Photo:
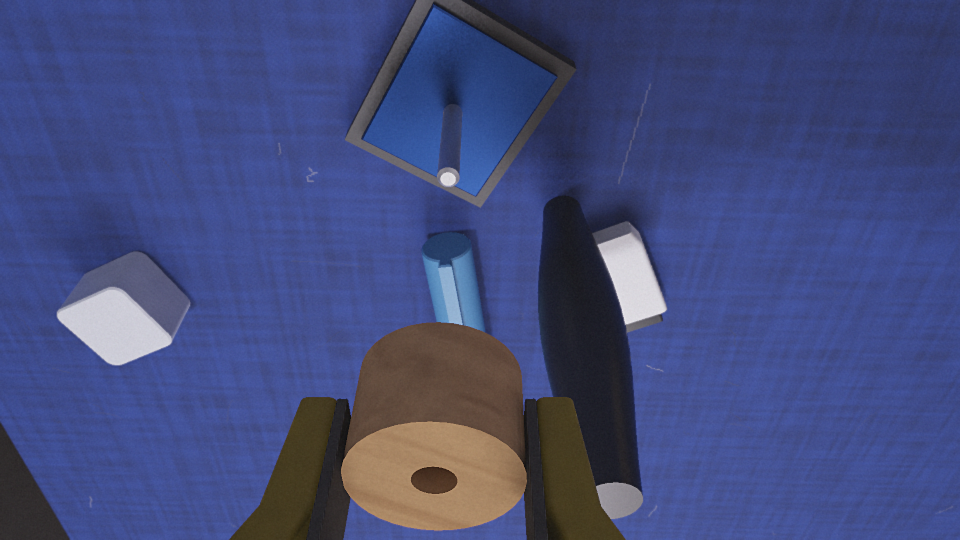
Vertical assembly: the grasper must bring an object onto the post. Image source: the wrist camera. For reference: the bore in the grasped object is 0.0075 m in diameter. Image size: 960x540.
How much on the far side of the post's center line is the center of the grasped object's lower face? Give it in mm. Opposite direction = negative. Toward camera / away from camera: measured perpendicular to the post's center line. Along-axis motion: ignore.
-0.4
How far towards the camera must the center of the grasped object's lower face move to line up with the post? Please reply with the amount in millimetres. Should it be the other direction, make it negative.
-0.4
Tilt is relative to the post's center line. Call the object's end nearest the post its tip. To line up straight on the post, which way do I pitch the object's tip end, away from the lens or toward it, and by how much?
Away from the lens, 2°
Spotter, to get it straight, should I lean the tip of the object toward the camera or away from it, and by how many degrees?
Away from the camera, 2°
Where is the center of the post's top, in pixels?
(448, 179)
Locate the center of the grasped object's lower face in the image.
(441, 379)
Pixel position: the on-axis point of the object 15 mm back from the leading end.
(436, 447)
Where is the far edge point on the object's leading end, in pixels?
(437, 430)
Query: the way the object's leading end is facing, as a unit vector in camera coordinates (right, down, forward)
[0.01, -0.63, 0.77]
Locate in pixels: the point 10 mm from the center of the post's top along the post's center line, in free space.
(446, 198)
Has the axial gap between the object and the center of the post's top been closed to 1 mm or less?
no
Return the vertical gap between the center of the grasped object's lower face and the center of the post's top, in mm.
73.4 mm
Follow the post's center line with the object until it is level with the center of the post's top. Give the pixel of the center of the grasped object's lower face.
(453, 178)
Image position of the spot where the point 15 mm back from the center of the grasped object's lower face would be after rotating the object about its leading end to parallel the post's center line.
(437, 445)
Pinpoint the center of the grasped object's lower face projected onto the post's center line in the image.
(433, 380)
